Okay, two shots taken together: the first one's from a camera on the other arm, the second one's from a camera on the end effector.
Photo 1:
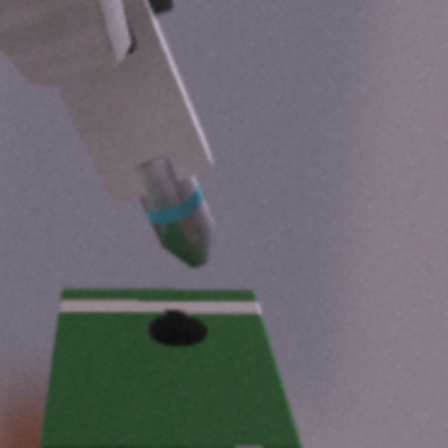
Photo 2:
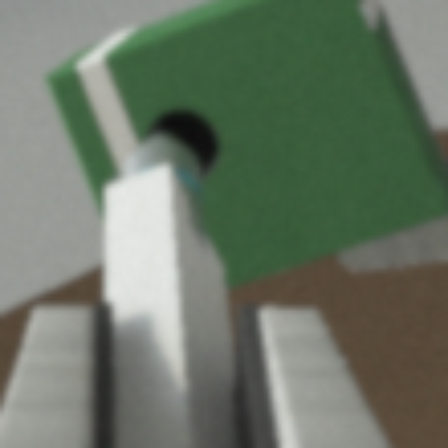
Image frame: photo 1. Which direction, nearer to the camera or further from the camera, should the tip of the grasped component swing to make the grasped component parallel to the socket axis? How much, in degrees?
6 deg nearer
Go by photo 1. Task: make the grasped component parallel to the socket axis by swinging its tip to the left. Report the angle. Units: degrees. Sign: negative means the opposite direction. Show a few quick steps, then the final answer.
Tip at (199, 260)
20 mm back along its center line: (121, 85)
If it were straight, that would be at (209, 64)
The difference has a component of 86.3 px to the left
At about 10.96 px/mm, that's 86.3 / 10.96 = 7.9 mm
Its tail end leans asin(7.9 / 20) = 23° that way, so its tip points to the right
Answer: 23
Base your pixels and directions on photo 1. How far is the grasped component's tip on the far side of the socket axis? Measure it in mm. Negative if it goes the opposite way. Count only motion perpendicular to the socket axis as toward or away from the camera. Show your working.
Photo 1: tip at (199, 260), socket at (177, 330)
Photo 2: tip at (160, 147), socket at (182, 145)
Let g be the gap along the axis, d the offset away from photo 1's camera, and s the offset to the right in photo 1
s ≈ 1.9 mm
In photo 1 it looks 7.0 mm out along the axis: 0.85 g + 0.52 d - 0.01 s = 7.0
In photo 2 it looks -1.4 mm across the axis (right is positive): -0.63 d - 0.77 s = -1.4
Solving: g = 8.3 mm, d = -0.1 mm
Answer: -0.1
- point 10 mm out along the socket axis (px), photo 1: (180, 243)
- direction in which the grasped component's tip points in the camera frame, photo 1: [0.39, 0.83, 0.40]
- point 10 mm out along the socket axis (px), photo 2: (161, 177)
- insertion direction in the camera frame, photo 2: [0.23, -0.06, 0.97]
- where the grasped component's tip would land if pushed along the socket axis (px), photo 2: (178, 123)
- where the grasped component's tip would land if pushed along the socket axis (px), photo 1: (195, 332)
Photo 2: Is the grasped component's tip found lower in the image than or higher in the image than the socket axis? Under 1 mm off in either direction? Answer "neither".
higher
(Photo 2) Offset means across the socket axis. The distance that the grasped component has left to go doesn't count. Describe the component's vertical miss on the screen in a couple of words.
Too far up
